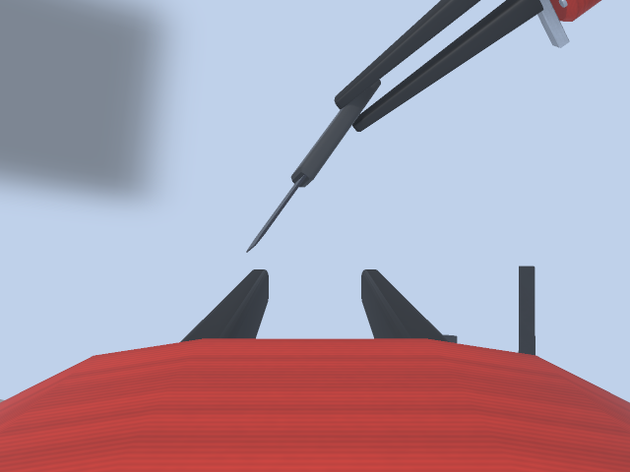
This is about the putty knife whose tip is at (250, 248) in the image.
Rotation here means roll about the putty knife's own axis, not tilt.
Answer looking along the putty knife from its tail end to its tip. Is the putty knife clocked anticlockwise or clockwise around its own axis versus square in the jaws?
clockwise

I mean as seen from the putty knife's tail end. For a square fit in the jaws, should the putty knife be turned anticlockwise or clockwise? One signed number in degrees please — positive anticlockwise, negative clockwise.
17.0
